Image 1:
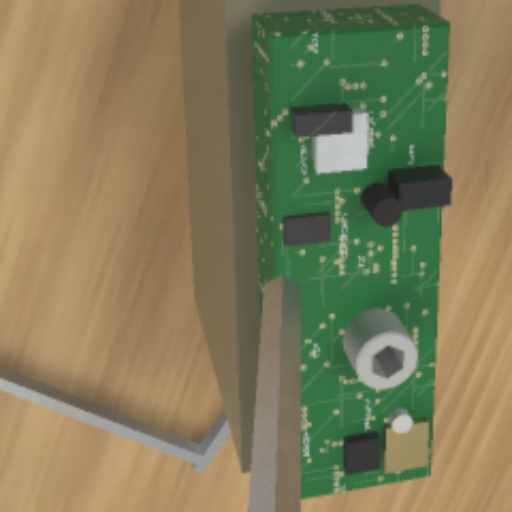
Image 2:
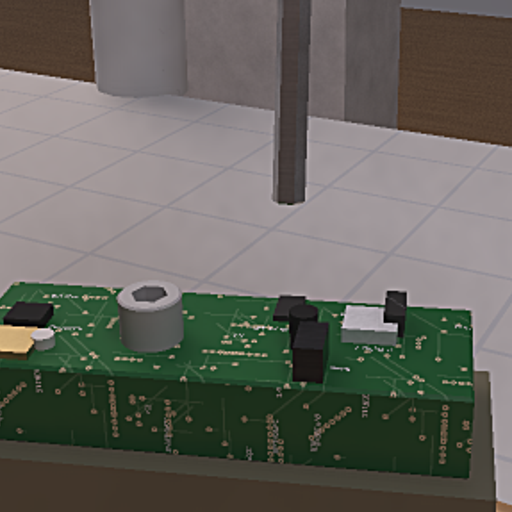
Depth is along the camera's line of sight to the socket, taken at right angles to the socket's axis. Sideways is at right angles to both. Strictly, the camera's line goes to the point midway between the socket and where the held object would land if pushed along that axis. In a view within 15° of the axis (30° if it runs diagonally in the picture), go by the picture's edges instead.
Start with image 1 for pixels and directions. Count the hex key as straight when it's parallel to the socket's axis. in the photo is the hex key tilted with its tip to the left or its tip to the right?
right

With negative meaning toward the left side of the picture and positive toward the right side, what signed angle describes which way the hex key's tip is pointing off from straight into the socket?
+12°

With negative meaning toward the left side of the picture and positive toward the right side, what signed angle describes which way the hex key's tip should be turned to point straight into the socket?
-12°

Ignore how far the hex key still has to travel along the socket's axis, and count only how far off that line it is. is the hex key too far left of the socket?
yes

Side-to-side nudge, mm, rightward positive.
9.9 mm

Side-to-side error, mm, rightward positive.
-9.9 mm

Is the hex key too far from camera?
No

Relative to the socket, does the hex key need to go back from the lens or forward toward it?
Back from the lens, 28.5 mm.

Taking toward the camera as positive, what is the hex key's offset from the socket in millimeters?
28.5 mm

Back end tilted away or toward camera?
toward

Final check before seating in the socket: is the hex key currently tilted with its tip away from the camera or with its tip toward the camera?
It is tilted with its tip 6° away from the camera.

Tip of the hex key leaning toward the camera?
No
